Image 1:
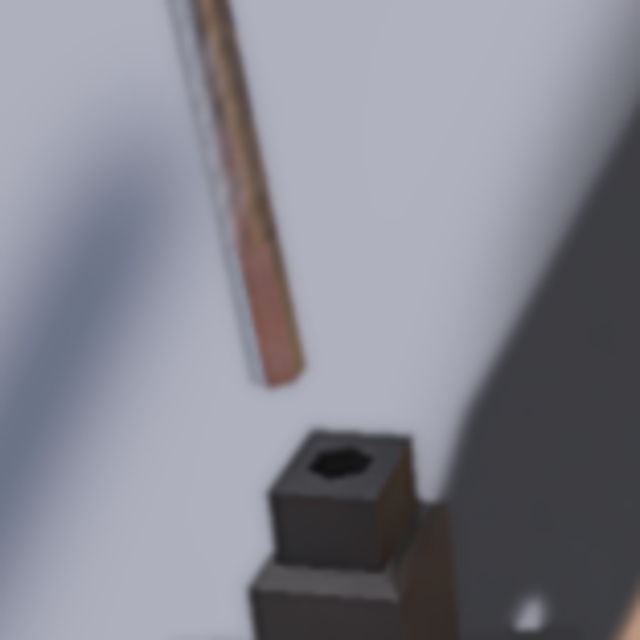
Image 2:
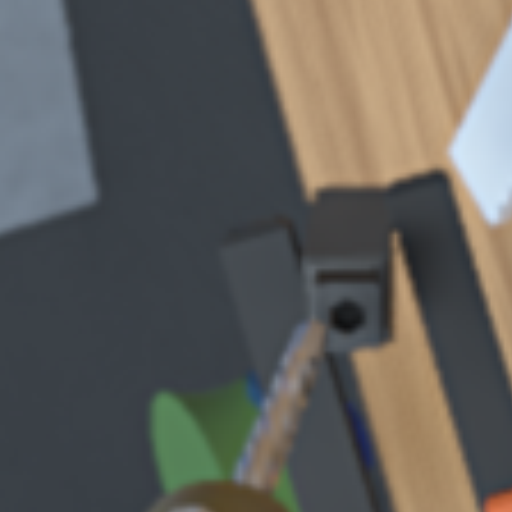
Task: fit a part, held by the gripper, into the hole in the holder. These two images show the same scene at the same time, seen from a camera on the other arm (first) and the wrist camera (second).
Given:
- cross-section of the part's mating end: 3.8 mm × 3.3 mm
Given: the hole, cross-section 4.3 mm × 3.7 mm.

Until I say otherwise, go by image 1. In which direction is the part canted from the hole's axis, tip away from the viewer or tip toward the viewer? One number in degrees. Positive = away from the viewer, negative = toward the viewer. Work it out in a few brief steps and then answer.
If it were straight, the part would be seen about 62° from end-on
It's seen about 65° from end-on
Its back end leans 65 - 62 = 3° away from the viewer, so its tip points toward the viewer
Final answer: -3
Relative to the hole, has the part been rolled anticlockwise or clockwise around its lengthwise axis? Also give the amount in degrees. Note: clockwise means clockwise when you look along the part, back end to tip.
Hard to tell from this view: probably between 25 degrees clockwise and 8 degrees anticlockwise. A closer look or another angle would help.
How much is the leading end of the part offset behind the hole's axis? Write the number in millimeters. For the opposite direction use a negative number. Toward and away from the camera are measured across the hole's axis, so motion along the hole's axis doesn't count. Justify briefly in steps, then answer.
Image 1: tip at (279, 378), hole at (341, 461)
Image 2: tip at (312, 334), hole at (346, 317)
Let g be the gap along the axis, d the offset away from image 1's camera, and s the offset to the right in image 1
s ≈ -3.3 mm
In image 1 it looks 5.8 mm out along the axis: 0.86 g + 0.51 d + 0.01 s = 5.8
In image 2 it looks 2.2 mm out along the axis: 0.32 g - 0.81 d - 0.5 s = 2.2
Solving: g = 5.8 mm, d = 1.6 mm
Final answer: 1.6
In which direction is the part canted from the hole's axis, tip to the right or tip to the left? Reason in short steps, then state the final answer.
Tip at (279, 378)
20 mm back along its center line: (216, 85)
If it were straight, that would be at (242, 84)
The difference has a component of 25.8 px to the left
At about 17.07 px/mm, that's 25.8 / 17.07 = 1.5 mm
Its back end leans asin(1.5 / 20) = 4° that way, so its tip points to the right
Final answer: right
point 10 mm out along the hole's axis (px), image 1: (325, 324)
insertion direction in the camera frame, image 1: [0.03, 0.94, 0.35]
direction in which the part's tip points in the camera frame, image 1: [0.11, 0.94, 0.33]
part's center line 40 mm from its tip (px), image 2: (253, 483)
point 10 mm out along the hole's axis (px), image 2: (344, 347)
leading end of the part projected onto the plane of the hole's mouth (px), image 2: (314, 318)
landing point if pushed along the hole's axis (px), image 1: (289, 457)
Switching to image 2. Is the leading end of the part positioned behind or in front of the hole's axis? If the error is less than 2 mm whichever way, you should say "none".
none
